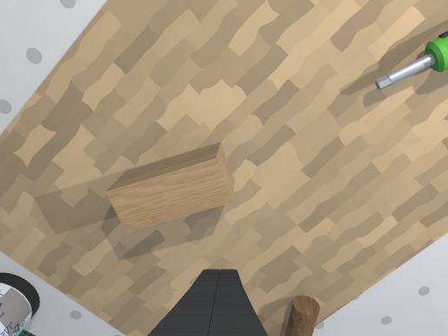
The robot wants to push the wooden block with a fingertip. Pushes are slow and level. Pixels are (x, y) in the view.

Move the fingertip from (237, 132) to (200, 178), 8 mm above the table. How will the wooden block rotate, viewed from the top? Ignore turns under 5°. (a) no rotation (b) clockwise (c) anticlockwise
b
